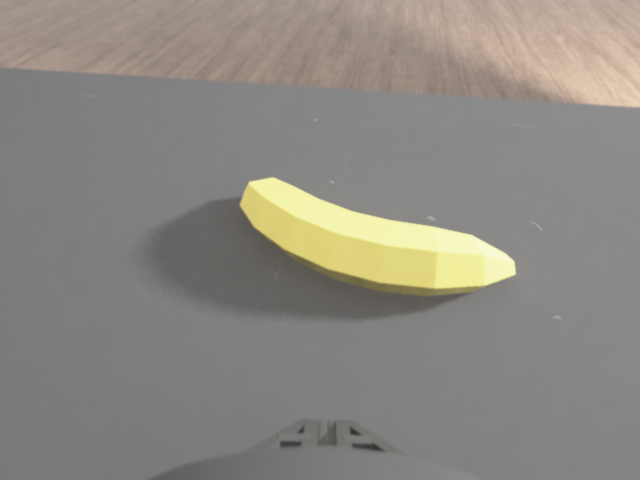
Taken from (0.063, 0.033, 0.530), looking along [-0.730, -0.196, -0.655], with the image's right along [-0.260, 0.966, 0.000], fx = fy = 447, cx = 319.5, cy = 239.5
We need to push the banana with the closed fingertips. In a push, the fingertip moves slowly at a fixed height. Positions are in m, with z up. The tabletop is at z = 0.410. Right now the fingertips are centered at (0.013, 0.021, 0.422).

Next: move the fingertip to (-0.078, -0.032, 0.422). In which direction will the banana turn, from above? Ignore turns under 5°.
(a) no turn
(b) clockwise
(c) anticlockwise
b
